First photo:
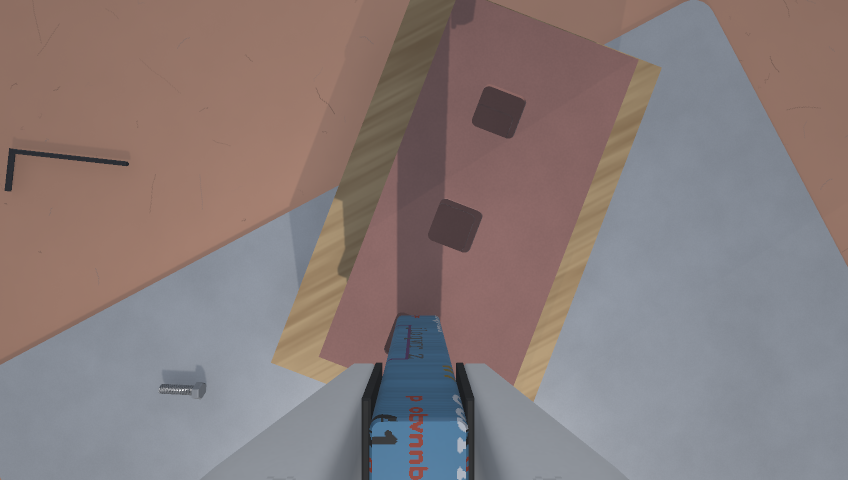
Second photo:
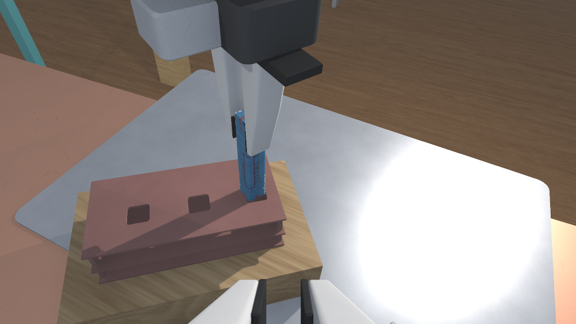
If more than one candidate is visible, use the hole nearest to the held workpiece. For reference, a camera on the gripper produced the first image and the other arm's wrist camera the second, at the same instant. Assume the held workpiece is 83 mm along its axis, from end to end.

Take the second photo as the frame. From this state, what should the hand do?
Turn the held workpiece 21 degrees clockwise, as seen from its rear end. Move the held workpiece 2.4 mm right and 1.7 mm toward the camera. Then push it straight in.
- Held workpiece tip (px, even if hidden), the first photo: [418, 336]
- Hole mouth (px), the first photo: [411, 339]
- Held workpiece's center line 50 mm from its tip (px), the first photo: [418, 388]
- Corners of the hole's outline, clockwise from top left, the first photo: [398, 310], [440, 326], [424, 368], [382, 352]
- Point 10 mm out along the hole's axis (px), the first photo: [410, 346]
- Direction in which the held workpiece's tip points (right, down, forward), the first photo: [-0.02, -0.01, 1.00]
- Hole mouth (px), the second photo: [255, 193]
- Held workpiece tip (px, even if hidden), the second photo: [252, 191]
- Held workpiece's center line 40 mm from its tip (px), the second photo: [251, 158]
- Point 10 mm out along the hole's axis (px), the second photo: [255, 185]
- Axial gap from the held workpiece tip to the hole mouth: 0.3 mm
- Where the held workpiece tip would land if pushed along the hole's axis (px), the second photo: [252, 192]
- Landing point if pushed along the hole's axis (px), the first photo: [418, 336]
